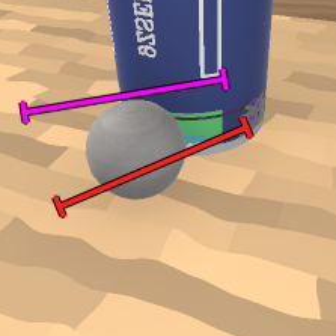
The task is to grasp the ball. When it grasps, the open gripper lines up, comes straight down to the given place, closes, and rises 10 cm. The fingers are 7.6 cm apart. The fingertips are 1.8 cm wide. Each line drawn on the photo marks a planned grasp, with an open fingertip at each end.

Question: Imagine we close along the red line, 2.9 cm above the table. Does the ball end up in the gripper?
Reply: No
